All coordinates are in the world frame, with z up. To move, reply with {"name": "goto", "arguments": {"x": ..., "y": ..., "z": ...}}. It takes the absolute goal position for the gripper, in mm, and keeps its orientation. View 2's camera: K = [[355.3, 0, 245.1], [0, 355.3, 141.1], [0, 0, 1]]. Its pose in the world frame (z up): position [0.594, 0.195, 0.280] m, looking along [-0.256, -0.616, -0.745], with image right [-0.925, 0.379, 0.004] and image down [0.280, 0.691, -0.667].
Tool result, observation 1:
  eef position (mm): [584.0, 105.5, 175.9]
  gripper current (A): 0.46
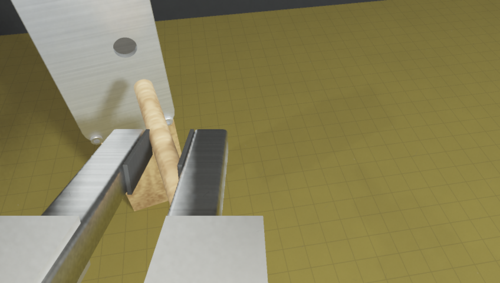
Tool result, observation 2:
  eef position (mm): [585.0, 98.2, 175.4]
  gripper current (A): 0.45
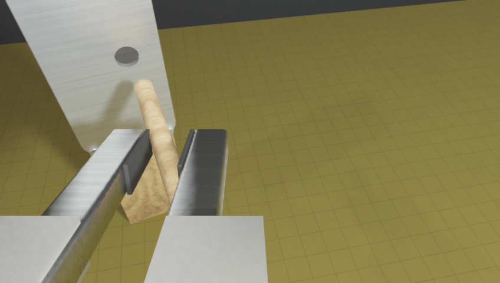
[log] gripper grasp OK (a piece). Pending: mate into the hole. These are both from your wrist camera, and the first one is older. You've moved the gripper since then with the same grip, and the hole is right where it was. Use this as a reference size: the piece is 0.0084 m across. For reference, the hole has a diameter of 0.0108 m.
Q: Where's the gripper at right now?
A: [585.0, 98.2, 175.4]

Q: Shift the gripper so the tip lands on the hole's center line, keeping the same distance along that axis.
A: {"name": "goto", "arguments": {"x": 588.0, "y": 98.2, "z": 181.9}}

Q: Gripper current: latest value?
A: 0.45 A

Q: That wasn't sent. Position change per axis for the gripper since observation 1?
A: [1.0, -7.3, -0.5]
